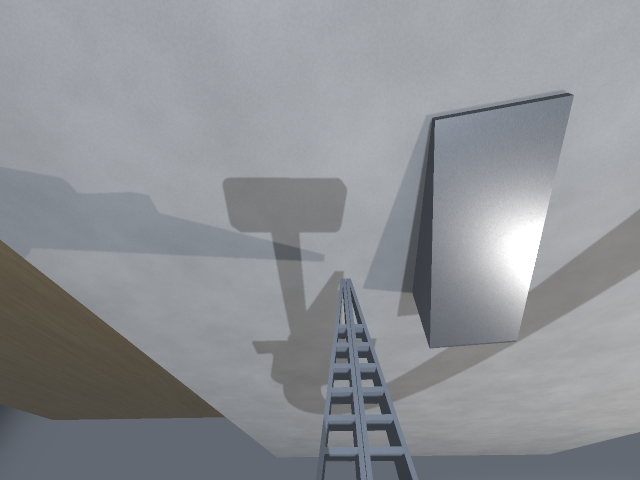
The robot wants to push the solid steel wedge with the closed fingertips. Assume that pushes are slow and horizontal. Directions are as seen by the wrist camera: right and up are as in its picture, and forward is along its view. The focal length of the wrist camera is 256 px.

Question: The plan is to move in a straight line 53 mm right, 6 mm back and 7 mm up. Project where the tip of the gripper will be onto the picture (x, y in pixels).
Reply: [444, 271]

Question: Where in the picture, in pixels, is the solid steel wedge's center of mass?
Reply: [468, 264]

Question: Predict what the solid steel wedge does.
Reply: It slides along with almost no turn.

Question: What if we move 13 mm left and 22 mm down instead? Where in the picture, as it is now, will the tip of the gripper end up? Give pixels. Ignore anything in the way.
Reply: [322, 320]

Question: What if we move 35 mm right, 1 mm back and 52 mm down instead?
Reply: [408, 376]

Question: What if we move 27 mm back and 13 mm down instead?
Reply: [351, 320]
